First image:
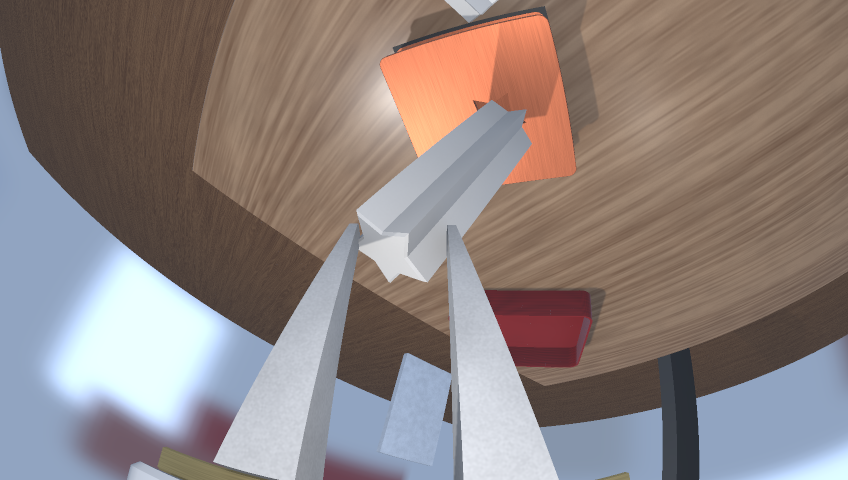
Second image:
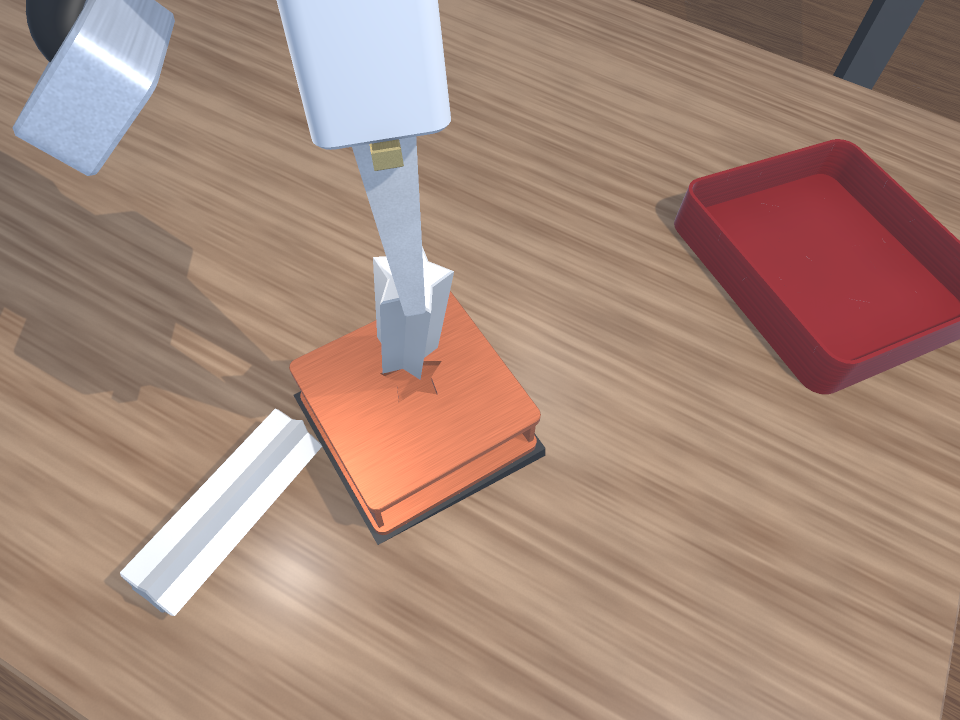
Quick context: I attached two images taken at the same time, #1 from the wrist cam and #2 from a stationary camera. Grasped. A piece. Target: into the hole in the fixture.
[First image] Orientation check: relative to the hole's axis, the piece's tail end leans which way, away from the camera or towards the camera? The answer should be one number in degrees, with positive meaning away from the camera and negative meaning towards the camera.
3
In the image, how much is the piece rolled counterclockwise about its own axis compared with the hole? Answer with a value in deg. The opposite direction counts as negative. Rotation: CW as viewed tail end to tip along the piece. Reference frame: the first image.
-21
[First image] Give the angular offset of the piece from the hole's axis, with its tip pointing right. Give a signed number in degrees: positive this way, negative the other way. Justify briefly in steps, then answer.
Tip at (506, 126)
50 mm back along its center line: (464, 169)
If it were straight, that would be at (500, 172)
The difference has a component of 36.3 px left
At about 2.43 px/mm, that's 36.3 / 2.43 = 14.9 mm
Its tail end leans asin(14.9 / 50) = 17° that way, so its tip points right
=> 17
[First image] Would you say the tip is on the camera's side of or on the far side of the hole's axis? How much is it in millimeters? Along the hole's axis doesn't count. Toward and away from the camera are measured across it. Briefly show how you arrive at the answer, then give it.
The first image: tip at (506, 126), hole at (496, 118)
The second image: tip at (405, 352), hole at (413, 375)
Let g be the gap along the axis, d the offset away from the first image's camera, and s the offset to the right in the first image
s ≈ 6.2 mm
In the first image it looks 2.7 mm out along the axis: 0.37 g + 0.93 d - 0.04 s = 2.7
In the second image it looks 12.2 mm out along the axis: 0.52 g + 0.01 d + 0.86 s = 12.2
Solving: g = 13.2 mm, d = -2.1 mm
=> Camera's side, 2.1 mm
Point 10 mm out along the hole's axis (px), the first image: (495, 125)
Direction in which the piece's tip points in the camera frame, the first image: [0.53, -0.61, 0.58]
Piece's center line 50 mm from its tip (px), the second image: (408, 321)
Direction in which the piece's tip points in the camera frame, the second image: [-0.11, 0.26, 0.96]
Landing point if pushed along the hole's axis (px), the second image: (407, 366)
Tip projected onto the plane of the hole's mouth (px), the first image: (507, 117)
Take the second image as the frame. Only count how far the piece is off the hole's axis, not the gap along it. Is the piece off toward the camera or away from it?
away
